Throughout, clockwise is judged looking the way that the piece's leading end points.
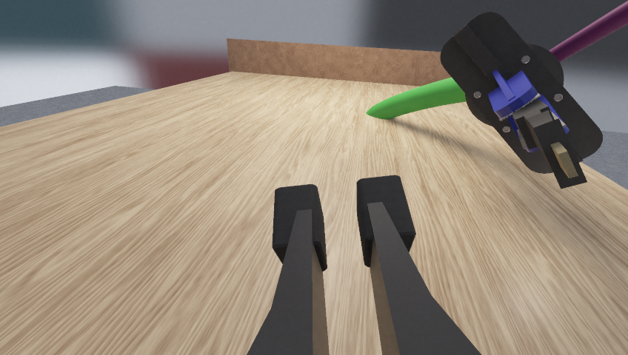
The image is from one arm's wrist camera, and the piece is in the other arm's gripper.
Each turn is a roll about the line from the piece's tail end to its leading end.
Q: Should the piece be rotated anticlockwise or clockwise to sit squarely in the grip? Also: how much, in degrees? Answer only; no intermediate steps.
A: 13° clockwise
